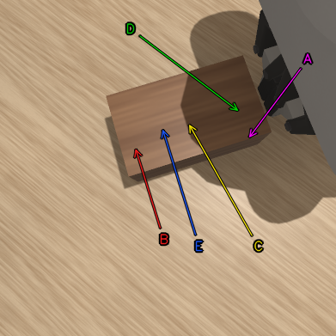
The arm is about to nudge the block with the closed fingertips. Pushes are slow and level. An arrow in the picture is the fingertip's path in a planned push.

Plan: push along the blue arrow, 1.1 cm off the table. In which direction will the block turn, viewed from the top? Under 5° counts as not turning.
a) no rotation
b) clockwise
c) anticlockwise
b
